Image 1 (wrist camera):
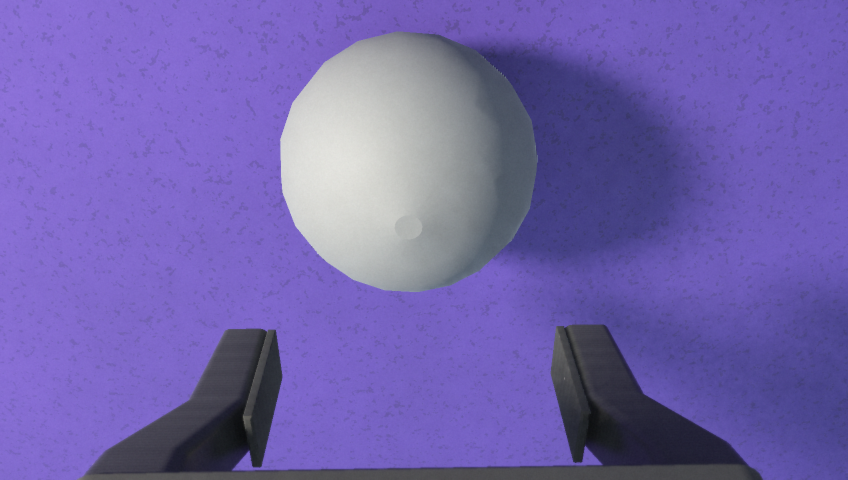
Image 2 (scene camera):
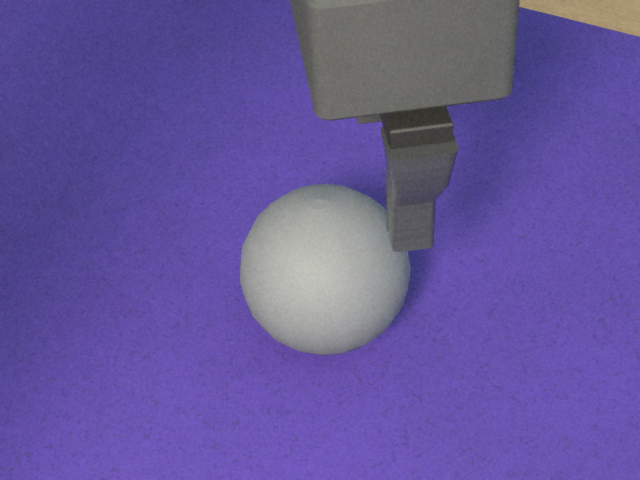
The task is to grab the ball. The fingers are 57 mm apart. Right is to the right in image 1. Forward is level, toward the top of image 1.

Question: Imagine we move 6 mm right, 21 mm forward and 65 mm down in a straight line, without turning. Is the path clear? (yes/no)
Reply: no
